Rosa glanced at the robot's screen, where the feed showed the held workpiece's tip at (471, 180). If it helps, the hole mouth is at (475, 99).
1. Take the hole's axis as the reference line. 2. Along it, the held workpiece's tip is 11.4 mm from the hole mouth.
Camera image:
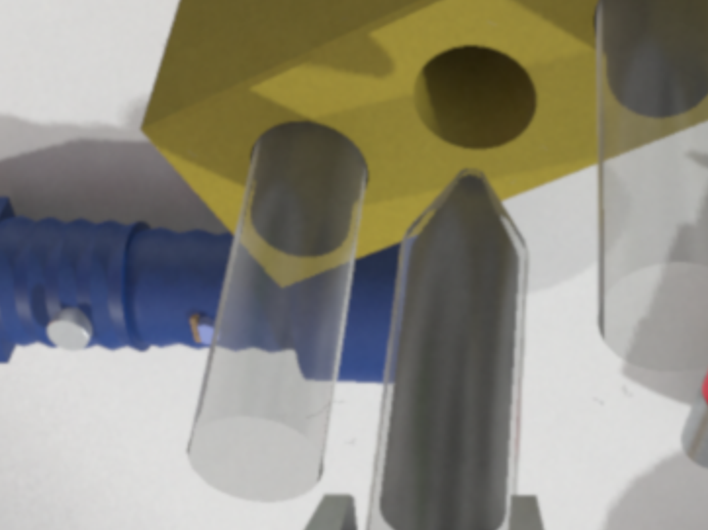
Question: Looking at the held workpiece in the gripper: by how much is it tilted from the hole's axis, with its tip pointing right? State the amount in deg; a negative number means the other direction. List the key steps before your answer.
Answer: Tip at (471, 180)
30 mm back along its center line: (454, 377)
If it were straight, that would be at (456, 377)
The difference has a component of 1.9 px left
At about 10.12 px/mm, that's 1.9 / 10.12 = 0.2 mm
Its tail end leans asin(0.2 / 30) = 0° that way
Final answer: 0
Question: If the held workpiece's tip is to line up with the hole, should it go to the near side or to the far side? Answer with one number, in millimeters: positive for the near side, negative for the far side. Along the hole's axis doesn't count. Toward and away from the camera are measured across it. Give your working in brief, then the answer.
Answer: Tip at (471, 180), hole at (475, 99)
Gap along the axis ≈ 11.4 mm
Pushed straight in, it lands at (476, 116)
Its miss has a component of 17.1 px to the far side
Scale that way ≈ 7.19 px/mm
Offset = 17.1 / 7.19 = 2.4 mm
Final answer: 2.4
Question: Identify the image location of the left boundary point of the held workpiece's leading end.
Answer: (456, 178)
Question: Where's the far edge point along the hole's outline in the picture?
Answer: (471, 149)
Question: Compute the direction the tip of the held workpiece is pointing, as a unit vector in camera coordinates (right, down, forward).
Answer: [0.02, -0.80, 0.60]
